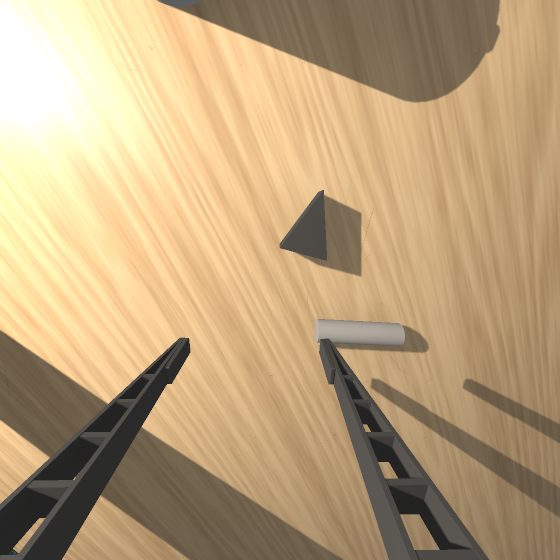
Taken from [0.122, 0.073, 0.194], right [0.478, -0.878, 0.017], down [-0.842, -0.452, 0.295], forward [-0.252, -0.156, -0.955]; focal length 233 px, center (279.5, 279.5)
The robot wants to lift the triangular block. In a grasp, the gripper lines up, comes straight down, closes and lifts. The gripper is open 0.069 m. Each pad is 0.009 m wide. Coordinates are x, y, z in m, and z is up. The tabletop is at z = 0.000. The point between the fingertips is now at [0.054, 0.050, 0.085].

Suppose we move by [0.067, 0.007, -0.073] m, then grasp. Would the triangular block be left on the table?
No.
